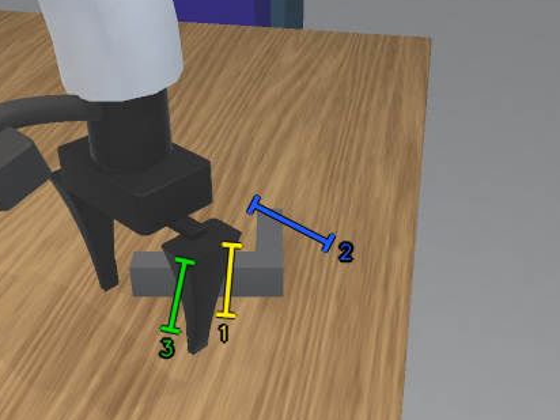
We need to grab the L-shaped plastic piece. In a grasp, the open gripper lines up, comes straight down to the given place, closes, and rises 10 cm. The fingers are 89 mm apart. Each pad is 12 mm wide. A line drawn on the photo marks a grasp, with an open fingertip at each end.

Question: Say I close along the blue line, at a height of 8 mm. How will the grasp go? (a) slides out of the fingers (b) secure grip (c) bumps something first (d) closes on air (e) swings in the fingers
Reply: d
